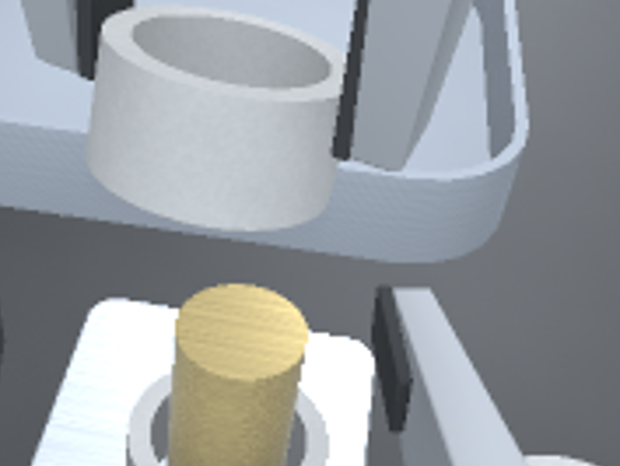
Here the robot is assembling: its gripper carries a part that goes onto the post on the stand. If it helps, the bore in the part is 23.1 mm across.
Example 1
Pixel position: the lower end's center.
[208, 172]
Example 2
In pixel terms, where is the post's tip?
[241, 329]
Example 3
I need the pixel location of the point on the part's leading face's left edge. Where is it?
[86, 149]
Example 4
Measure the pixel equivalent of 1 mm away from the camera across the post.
5.3
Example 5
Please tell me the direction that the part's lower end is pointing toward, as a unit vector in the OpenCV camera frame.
[-0.17, 0.83, 0.53]
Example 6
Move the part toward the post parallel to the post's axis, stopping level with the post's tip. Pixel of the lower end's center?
[197, 303]
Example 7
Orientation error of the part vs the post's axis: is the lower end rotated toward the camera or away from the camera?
toward
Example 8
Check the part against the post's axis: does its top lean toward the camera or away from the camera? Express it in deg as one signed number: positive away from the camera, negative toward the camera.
12.9
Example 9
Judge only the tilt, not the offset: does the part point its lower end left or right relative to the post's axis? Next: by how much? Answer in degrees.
left, 5.5 degrees
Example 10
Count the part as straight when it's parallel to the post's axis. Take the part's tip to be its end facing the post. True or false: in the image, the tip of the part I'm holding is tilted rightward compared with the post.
False
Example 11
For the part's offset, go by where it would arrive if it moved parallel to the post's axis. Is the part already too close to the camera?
No
